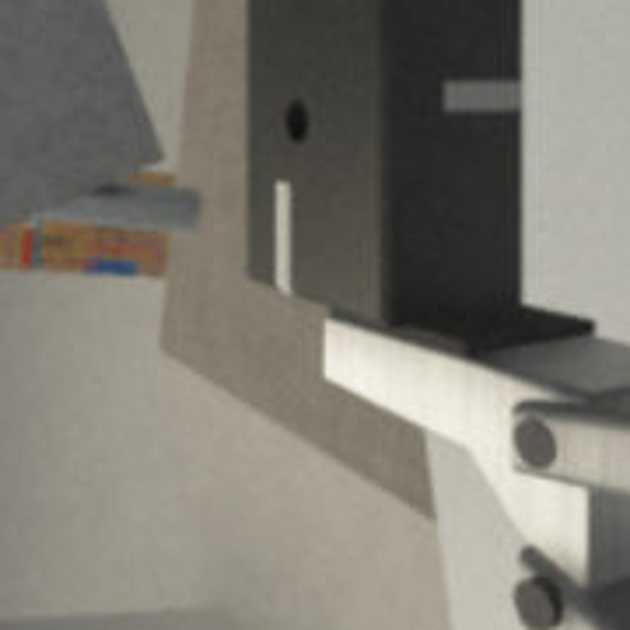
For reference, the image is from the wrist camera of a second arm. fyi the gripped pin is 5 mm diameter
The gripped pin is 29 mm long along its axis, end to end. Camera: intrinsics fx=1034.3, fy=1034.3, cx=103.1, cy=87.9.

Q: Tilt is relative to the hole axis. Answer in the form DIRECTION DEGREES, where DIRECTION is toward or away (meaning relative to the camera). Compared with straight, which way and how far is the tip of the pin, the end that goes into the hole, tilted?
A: toward 8
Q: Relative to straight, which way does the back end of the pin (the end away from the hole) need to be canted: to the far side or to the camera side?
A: Camera side
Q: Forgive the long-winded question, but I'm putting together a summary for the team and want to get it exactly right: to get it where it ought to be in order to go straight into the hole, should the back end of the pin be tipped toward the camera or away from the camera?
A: Toward
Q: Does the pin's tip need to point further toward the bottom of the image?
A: No
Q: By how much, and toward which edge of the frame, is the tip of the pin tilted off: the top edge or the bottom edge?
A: 8° toward the bottom edge
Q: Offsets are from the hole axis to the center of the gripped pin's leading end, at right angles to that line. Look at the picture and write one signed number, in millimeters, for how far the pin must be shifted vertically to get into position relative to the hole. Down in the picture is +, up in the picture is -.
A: -10.0 mm
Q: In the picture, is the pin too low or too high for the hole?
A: It's too low in the picture.
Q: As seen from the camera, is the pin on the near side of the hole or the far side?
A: near
